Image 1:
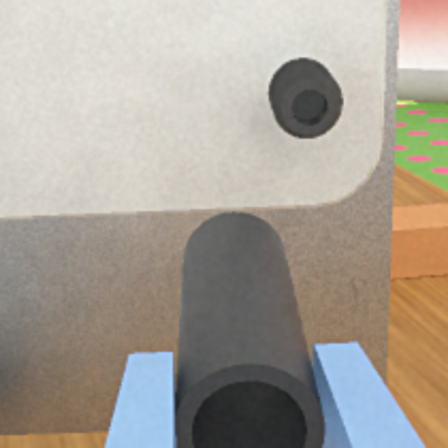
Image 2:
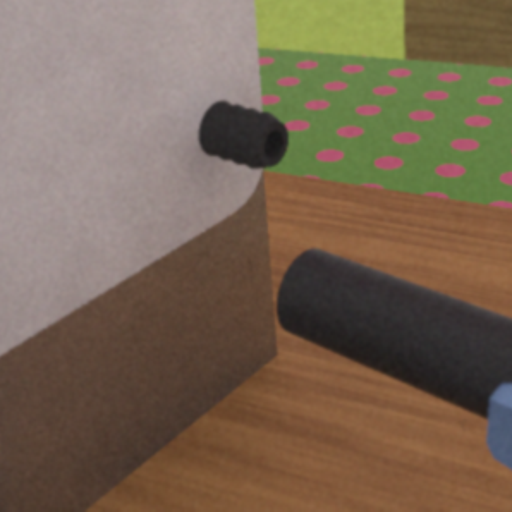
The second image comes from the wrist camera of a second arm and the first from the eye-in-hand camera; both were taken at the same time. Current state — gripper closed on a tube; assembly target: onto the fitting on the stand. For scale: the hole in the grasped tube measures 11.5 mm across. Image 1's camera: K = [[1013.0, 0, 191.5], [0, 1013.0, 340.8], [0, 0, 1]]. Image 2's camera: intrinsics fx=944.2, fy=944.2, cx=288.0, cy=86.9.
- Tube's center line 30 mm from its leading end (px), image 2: (457, 351)
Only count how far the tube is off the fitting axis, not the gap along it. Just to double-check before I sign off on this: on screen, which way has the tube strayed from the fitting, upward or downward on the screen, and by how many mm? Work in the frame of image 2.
Downward, 23 mm
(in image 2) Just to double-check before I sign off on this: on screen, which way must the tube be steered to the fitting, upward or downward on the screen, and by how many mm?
Upward, 23 mm
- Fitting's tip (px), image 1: (309, 107)
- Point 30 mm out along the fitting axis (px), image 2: (414, 184)
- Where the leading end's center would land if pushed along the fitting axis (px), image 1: (231, 229)
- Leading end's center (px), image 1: (234, 260)
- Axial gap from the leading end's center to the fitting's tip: 15 mm
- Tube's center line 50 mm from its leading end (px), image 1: (248, 420)
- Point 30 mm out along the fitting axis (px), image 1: (332, 152)
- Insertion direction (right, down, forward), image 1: [0.01, -0.40, 0.92]
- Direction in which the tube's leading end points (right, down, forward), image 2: [-0.78, -0.18, 0.60]
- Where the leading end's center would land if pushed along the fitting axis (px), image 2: (237, 263)
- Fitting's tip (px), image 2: (274, 144)
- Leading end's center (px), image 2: (303, 290)
